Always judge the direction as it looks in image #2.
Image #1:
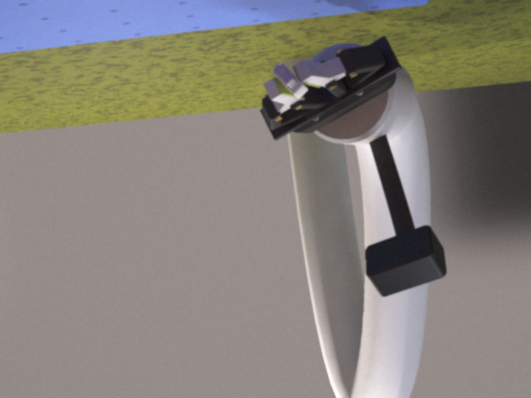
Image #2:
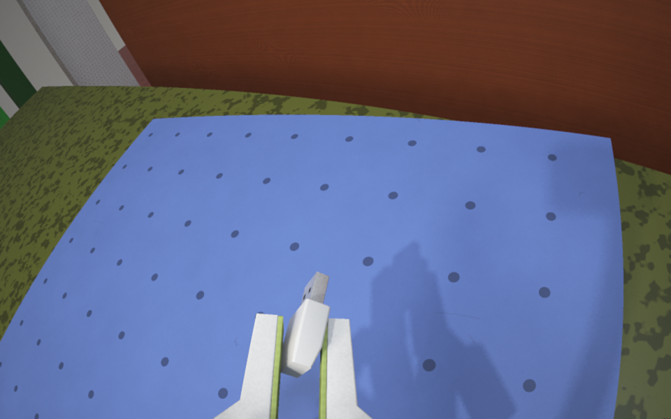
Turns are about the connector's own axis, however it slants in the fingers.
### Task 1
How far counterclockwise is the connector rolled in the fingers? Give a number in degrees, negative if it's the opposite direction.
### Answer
-17
